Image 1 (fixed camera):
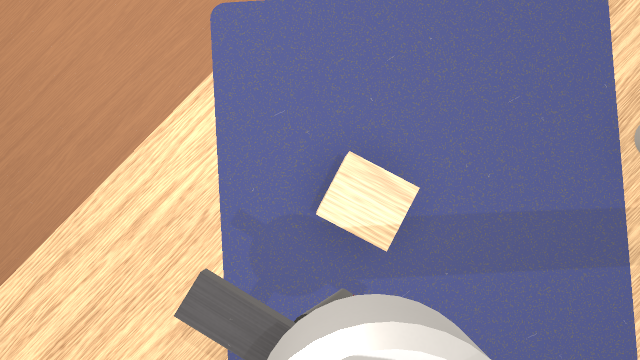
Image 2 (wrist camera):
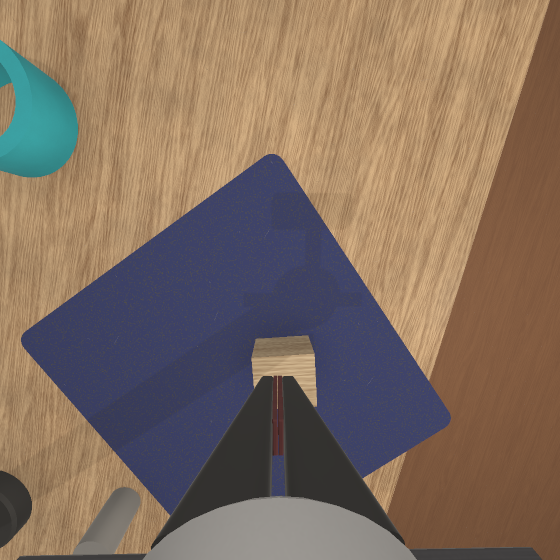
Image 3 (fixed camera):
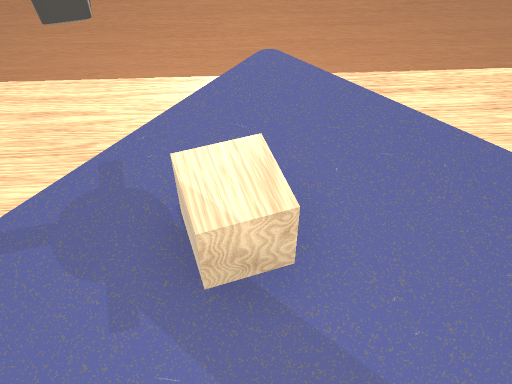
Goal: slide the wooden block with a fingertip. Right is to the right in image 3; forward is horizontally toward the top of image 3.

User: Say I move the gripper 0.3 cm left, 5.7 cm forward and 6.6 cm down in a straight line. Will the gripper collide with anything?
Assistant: No.
